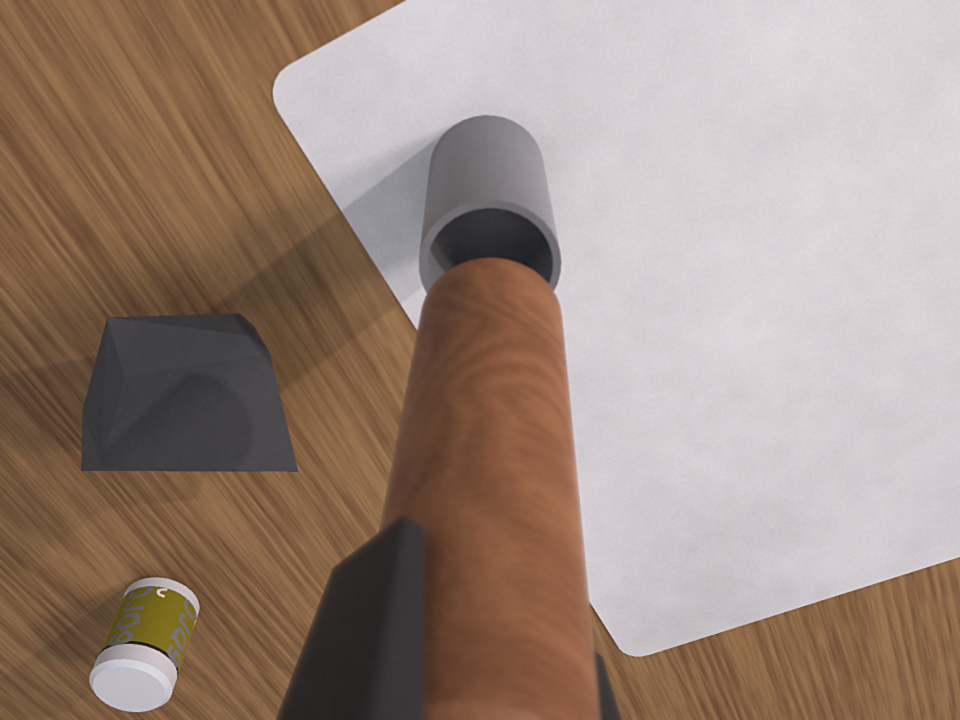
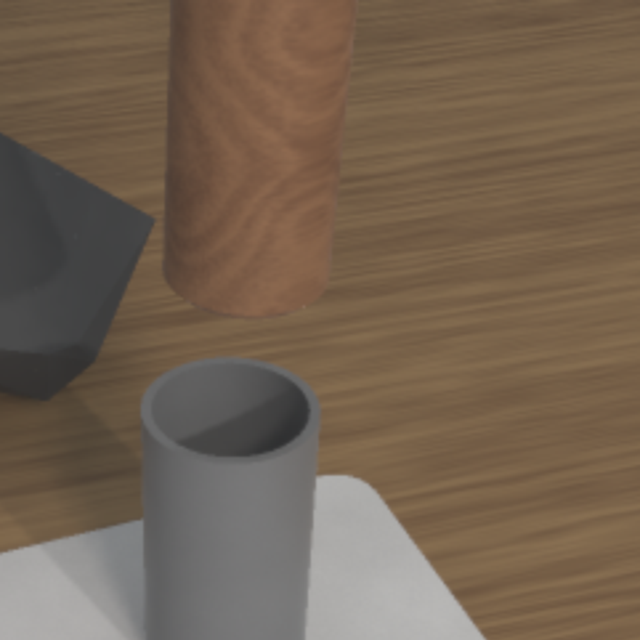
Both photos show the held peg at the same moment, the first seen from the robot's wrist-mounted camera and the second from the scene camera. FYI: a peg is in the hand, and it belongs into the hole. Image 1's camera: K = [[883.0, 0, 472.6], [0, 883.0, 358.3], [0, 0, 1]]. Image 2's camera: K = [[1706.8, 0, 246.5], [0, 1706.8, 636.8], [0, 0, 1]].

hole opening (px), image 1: [490, 266]
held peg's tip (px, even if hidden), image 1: [491, 318]
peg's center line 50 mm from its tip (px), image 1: [484, 458]
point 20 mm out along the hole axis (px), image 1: [491, 306]
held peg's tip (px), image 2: [245, 281]
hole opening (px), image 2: [230, 408]
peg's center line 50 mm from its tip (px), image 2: [263, 14]
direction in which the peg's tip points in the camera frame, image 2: [-0.06, 0.75, 0.66]
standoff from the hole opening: 29 mm
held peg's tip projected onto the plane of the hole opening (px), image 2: [241, 408]
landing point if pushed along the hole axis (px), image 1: [489, 258]
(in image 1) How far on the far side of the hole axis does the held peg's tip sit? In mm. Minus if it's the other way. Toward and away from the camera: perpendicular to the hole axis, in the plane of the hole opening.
-2
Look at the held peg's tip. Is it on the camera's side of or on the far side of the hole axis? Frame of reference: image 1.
camera's side
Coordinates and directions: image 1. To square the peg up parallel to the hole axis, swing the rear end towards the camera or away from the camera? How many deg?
away, 1.8°
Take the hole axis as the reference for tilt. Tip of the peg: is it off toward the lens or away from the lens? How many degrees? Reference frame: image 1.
Away from the lens, 1.8°
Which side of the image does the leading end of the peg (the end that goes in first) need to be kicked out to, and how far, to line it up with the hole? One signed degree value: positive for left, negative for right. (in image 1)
2.3°
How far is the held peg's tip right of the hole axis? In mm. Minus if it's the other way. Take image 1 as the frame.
0
